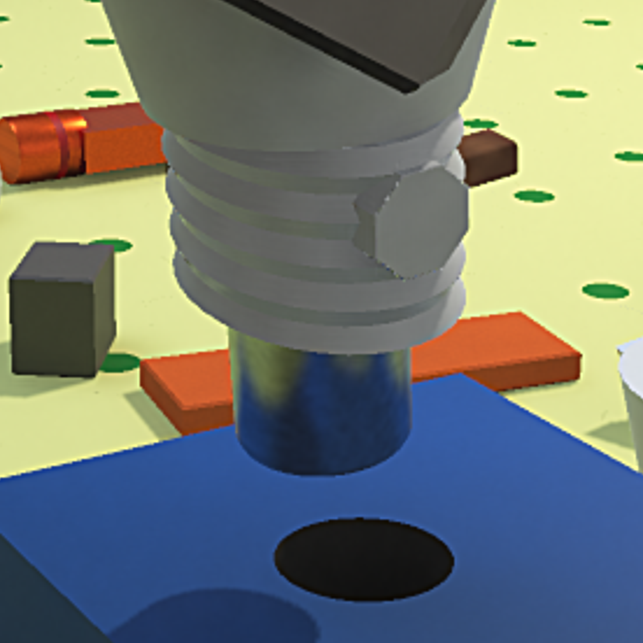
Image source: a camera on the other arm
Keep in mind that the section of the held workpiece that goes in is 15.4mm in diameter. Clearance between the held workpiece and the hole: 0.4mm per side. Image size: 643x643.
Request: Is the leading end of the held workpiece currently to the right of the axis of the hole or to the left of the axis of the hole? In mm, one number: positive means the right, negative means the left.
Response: -3.8

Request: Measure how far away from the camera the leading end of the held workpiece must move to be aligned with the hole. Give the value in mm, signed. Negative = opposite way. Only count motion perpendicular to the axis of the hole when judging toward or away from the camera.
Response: 0.6

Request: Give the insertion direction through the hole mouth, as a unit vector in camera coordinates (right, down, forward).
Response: [-0.04, 0.93, 0.36]

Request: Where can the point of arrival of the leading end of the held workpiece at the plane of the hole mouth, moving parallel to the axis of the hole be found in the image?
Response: (321, 560)

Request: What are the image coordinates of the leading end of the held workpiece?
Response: (324, 431)

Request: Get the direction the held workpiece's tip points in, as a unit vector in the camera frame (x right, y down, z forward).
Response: [0.03, 0.88, 0.48]

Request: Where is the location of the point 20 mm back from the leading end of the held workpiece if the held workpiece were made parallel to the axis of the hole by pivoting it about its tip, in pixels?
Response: (330, 211)

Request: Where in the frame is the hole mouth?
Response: (364, 558)

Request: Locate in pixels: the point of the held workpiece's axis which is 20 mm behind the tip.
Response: (313, 222)

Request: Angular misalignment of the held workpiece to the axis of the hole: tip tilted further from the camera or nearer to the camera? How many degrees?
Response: Further, 7°

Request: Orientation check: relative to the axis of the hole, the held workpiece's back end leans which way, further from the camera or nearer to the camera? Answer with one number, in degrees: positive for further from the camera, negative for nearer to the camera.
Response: -7
